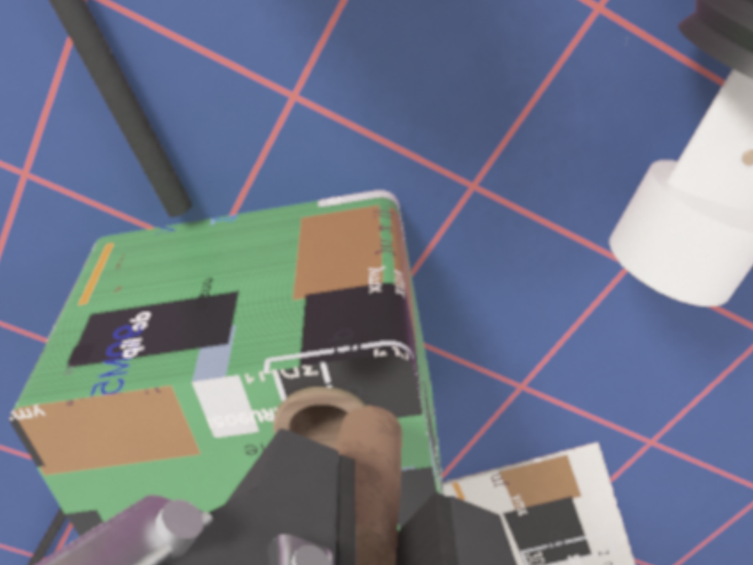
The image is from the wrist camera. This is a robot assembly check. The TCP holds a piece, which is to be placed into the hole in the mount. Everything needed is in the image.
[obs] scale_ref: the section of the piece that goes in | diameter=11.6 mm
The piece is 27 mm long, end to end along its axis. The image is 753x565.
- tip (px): (371, 431)
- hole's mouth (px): (322, 428)
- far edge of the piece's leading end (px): (370, 454)
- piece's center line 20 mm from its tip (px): (356, 519)
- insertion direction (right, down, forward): [0.00, -0.58, 0.82]
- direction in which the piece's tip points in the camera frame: [0.13, -0.48, 0.87]
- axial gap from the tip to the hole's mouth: 7 mm
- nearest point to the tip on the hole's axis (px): (321, 459)
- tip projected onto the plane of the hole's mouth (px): (370, 400)
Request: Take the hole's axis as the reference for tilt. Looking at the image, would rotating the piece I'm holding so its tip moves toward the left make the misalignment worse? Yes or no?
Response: No
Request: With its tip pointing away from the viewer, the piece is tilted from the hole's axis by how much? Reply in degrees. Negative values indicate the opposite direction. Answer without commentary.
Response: +6.5
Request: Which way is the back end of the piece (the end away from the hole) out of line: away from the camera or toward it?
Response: Toward it
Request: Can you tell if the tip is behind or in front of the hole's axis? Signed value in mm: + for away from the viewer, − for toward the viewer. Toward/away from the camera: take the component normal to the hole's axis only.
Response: -7
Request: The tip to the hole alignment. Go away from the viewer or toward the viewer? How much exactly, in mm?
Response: away, 7 mm
